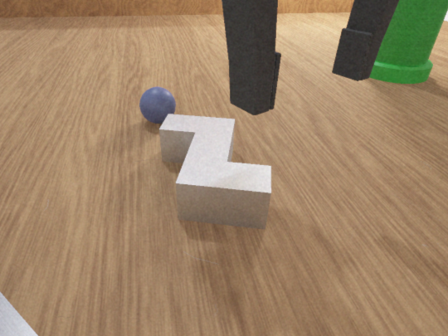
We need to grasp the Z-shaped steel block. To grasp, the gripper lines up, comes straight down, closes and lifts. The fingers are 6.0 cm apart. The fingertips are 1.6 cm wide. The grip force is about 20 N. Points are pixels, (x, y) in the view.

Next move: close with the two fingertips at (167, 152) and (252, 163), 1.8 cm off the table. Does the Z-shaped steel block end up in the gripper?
Yes
